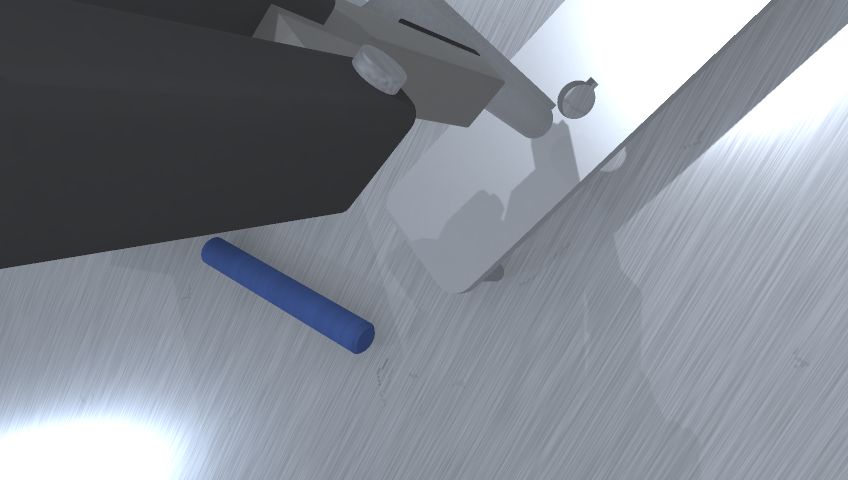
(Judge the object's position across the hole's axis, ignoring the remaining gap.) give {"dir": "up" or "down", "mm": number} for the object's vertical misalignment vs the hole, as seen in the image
{"dir": "down", "mm": 5.2}
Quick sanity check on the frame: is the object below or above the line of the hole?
Below
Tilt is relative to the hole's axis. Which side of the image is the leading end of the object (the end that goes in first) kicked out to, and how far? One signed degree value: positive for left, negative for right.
2.4°
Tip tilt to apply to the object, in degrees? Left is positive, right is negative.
-2.4°
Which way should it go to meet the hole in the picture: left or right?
Right
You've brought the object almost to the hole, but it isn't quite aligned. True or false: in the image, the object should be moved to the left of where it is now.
False
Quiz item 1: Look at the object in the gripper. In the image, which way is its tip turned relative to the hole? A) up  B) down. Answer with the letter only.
B
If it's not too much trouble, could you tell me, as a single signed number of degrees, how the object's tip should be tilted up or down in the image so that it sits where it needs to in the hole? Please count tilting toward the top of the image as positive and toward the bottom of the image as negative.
+1.9°
